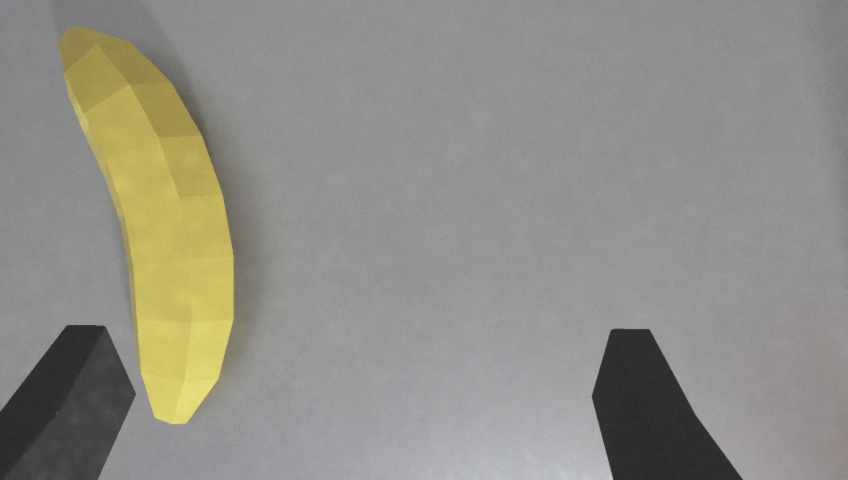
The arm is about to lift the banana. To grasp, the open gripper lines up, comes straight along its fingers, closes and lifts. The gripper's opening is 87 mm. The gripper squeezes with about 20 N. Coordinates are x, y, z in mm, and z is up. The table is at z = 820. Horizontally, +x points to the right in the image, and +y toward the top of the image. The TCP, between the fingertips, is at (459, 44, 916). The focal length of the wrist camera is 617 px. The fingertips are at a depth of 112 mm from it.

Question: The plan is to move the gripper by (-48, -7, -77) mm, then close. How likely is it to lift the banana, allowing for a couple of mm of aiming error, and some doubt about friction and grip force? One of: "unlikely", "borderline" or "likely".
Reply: borderline

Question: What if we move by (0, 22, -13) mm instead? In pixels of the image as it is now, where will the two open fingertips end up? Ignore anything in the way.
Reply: (154, 240) and (581, 243)

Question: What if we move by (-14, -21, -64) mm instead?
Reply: (181, 396) and (487, 398)

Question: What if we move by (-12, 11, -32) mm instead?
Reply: (138, 290) and (509, 293)

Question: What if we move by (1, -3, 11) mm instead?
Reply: (99, 389) and (628, 392)
